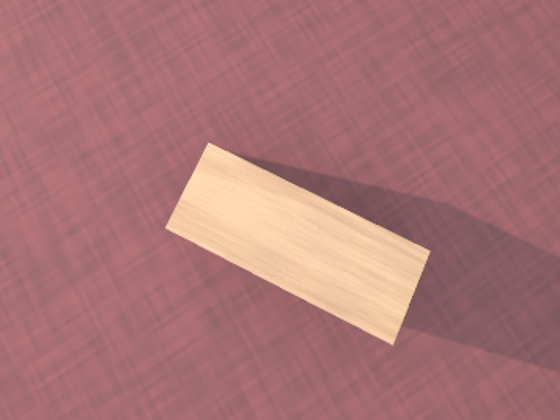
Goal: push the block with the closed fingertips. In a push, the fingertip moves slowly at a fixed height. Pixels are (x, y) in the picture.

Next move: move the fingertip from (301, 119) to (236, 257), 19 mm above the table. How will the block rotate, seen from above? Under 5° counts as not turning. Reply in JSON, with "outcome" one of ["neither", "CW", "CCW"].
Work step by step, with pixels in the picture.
In the picture, it goes mostly down.
The center of mass is at (297, 235).
The push's line passes left of the center of mass.
Pushing down, left of the center of mass, turns it counterclockwise.
Answer: {"outcome": "CCW"}
